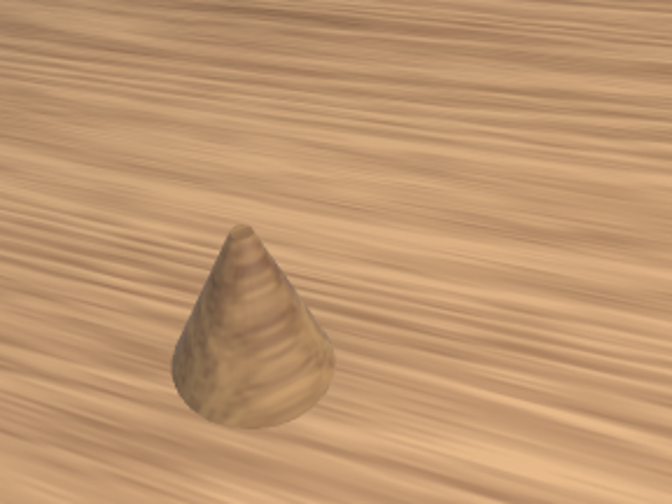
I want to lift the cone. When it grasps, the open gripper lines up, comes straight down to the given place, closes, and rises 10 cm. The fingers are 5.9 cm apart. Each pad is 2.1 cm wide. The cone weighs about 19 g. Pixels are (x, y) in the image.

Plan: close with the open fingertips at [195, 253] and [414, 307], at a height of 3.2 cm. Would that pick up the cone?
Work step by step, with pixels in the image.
Way in: clear.
The fingers overlap it by 1.6 cm from their tips.
Width at the pads: 1.8 cm
Once gripped, the pads press on it about 25° from head-on.
Weight: about 19 g
Center of mass: [249, 327], 0.1 cm horizontally from the middle of where it's gripped
The pads can hold that.
Answer: Yes
